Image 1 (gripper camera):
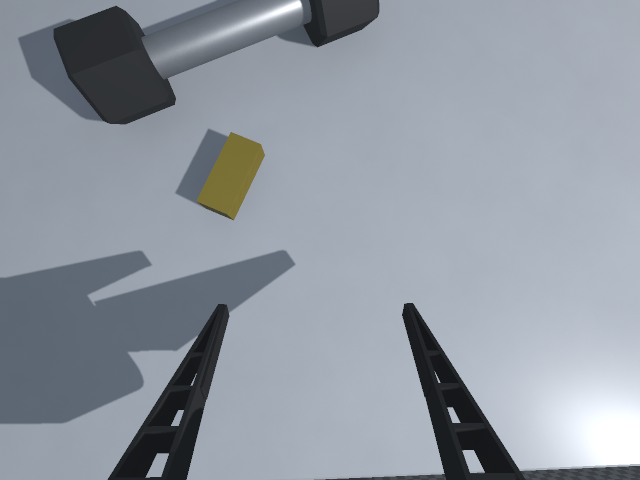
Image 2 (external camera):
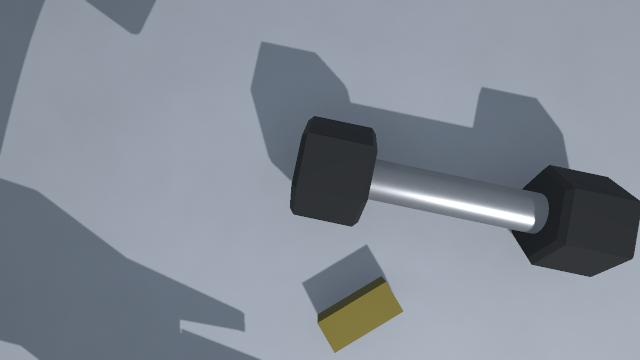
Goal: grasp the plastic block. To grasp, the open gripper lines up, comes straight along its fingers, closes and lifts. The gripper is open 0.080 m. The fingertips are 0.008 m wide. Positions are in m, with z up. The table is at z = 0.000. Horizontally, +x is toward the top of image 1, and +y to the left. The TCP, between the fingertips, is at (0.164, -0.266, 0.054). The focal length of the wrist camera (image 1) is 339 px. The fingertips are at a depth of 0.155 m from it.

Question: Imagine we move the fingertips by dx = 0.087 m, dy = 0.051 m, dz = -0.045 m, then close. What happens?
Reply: It's held firmly, and lifts cleanly.

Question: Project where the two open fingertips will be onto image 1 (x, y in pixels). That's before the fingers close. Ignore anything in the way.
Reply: (171, 166) and (299, 166)

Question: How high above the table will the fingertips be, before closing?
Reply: 0.009 m
